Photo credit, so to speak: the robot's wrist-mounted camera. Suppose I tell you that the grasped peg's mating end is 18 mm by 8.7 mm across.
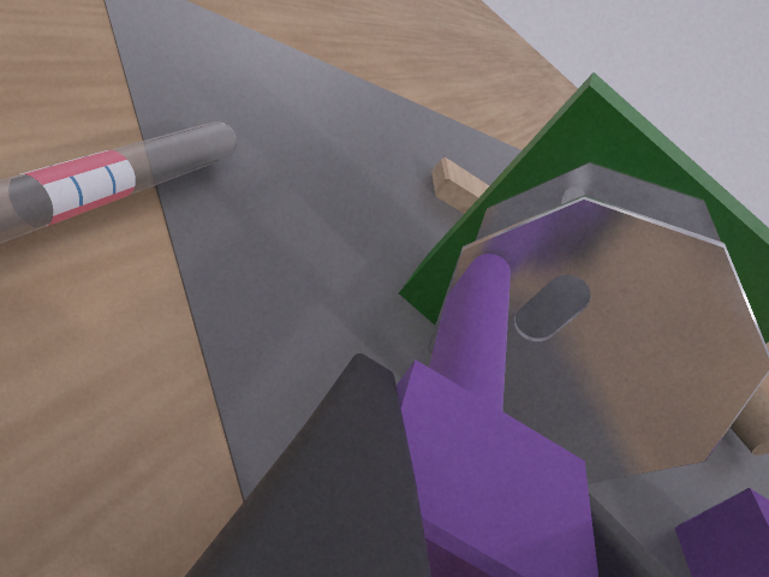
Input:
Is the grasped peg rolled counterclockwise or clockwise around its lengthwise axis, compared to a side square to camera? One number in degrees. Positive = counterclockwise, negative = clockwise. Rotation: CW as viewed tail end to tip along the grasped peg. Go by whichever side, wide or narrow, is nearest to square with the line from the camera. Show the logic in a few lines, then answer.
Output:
Across its tip, its midline runs from [460, 278] to [494, 299]
Square to the camera, that would run from [456, 285] to [497, 292]
So it's rolled about 25° clockwise
So: -25
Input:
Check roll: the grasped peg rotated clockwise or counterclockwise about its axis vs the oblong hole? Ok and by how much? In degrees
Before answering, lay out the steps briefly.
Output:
Across its tip, its midline runs from [460, 278] to [494, 299]
Matched to the oblong hole, that would run from [461, 276] to [492, 301]
So it's rolled about 7° counterclockwise
So: counterclockwise, 7°
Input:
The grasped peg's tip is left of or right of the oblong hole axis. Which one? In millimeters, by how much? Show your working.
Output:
Tip at [477, 288], oblong hole at [551, 309]
Gap along the axis ≈ 0.8 mm
Pushed straight in, it lands at [478, 287]
Its miss has a component of 76.6 px left
Scale that way ≈ 4.81 px/mm
Offset = 76.6 / 4.81 = 15.9 mm
So: left, 15.9 mm
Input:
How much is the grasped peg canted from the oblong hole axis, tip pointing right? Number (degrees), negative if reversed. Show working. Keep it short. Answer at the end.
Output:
Tip at [477, 288]
50 mm back along its center line: [451, 446]
If it were straight, that would be at [409, 428]
The difference has a component of 45.2 px right
At about 7.1 px/mm, that's 45.2 / 7.1 = 6.4 mm
Its tail end leans asin(6.4 / 50) = 7° that way, so its tip points left
So: -7
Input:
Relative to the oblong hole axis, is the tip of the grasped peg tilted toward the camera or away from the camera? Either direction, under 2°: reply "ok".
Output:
ok
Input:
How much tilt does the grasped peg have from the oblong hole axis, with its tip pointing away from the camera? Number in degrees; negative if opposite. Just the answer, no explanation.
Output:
-1
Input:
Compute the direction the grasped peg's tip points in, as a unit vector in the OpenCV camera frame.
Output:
[0.21, -0.45, 0.87]
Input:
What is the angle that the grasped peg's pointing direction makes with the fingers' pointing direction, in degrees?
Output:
24°
